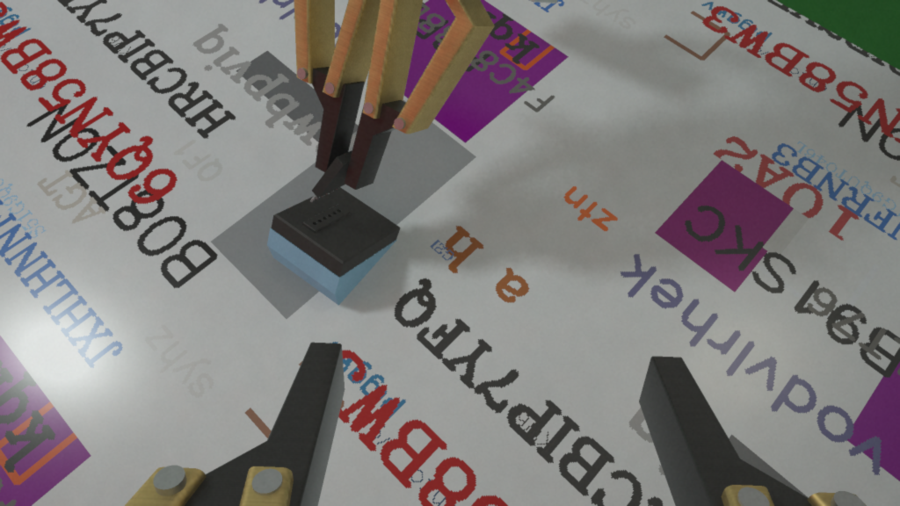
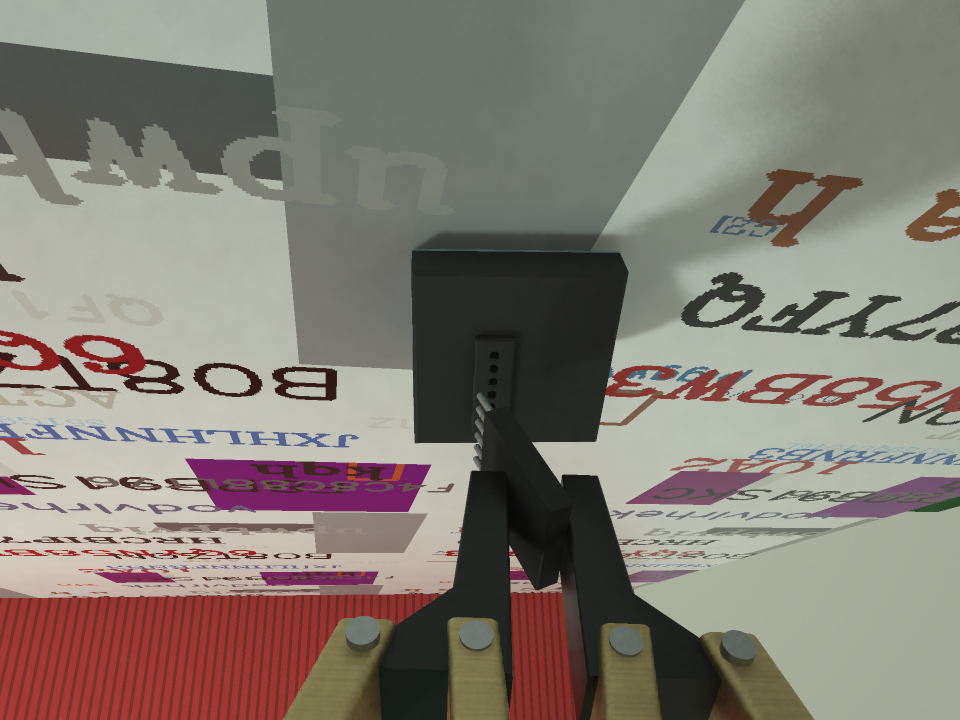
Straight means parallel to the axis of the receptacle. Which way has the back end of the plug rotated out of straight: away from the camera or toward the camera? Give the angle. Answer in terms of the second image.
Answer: Away from the camera, 4.3°

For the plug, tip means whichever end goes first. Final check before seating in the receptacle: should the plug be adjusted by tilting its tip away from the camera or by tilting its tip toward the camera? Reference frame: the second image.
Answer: It should be adjusted by tilting its tip 4.3° away from the camera.

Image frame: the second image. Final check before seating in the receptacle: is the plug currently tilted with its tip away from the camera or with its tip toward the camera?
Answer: It is tilted with its tip 4.3° toward the camera.

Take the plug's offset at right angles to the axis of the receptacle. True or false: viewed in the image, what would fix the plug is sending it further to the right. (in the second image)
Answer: True

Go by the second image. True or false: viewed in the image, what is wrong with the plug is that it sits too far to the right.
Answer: False

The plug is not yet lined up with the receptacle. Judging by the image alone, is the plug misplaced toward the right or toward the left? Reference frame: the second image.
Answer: Toward the left

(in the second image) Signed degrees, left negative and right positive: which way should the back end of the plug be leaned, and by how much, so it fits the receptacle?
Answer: -20.6°

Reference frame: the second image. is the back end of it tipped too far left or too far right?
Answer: right
